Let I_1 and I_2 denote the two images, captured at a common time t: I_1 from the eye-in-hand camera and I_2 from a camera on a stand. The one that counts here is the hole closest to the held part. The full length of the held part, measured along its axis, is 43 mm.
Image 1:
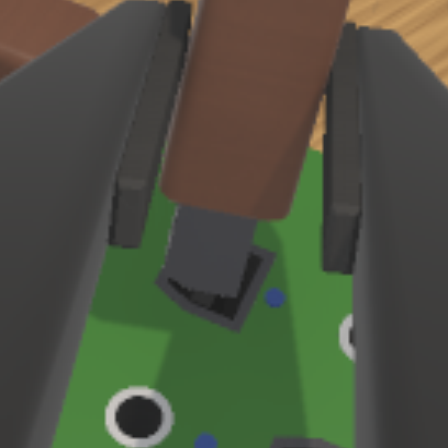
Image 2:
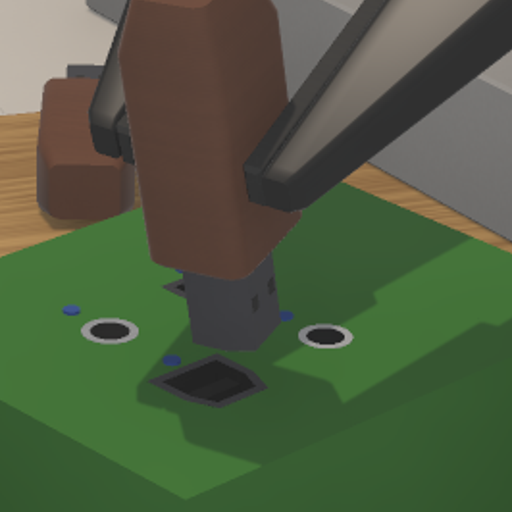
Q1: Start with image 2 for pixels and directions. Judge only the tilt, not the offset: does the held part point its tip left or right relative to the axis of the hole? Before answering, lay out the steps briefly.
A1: Tip at (240, 331)
30 mm back along its center line: (206, 93)
If it were straight, that would be at (248, 72)
The difference has a component of 41.6 px left
At about 9.63 px/mm, that's 41.6 / 9.63 = 4.3 mm
Its rear end leans asin(4.3 / 30) = 8° that way, so its tip points right
So: Right

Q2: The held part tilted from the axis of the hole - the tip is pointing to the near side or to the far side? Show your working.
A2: If it were straight, the held part would be seen about 64° from end-on
It's seen about 56° from end-on
Its rear end leans 64 - 56 = 8° to the near side, so its tip points to the far side
So: Far side

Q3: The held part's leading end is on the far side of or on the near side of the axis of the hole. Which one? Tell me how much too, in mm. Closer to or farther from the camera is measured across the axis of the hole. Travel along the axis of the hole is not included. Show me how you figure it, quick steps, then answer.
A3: Image 2: tip at (240, 331), hole at (212, 382)
Image 1: tip at (202, 264), hole at (213, 274)
Let g be the gap along the axis, d the offset away from image 2's camera, and s the offset to the right in image 2
s ≈ 2.8 mm
In image 2 it looks 5.7 mm out along the axis: 0.89 g + 0.45 d = 5.7
In image 1 it looks 0.7 mm out along the axis: 0.61 g - 0.67 d - 0.42 s = 0.7
Solving: g = 5.4 mm, d = 2.1 mm
So: 2.1 mm to the far side

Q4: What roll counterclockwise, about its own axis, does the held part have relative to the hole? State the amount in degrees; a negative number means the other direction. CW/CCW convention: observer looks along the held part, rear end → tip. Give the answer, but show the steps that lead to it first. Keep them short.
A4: Across its tip, its midline runs from (211, 325) to (269, 338)
Matched to the hole, that would run from (217, 320) to (263, 343)
So it's rolled about 16° counterclockwise
So: 16
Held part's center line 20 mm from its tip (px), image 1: (245, 97)
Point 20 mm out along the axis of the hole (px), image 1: (241, 140)
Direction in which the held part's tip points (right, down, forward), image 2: [0.12, 0.77, 0.63]
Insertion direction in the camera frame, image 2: [-0.02, 0.86, 0.51]
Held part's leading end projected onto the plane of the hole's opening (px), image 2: (238, 375)
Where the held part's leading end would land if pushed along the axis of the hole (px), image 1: (195, 297)

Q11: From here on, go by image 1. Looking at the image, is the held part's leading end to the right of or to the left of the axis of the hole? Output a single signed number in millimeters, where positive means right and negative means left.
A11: -1.3

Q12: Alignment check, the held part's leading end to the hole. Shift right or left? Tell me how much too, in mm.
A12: 1.3 mm right

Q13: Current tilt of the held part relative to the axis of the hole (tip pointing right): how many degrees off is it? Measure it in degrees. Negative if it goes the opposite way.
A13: -2
